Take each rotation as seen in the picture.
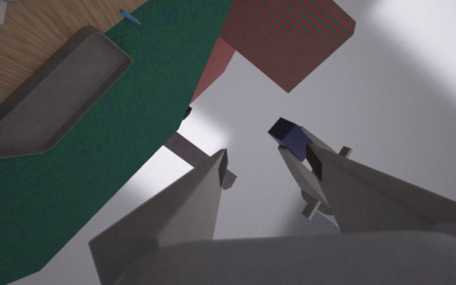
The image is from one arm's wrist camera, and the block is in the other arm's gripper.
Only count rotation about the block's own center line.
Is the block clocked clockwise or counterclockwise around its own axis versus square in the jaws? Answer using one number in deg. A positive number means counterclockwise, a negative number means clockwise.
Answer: -8
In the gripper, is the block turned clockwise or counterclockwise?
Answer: clockwise
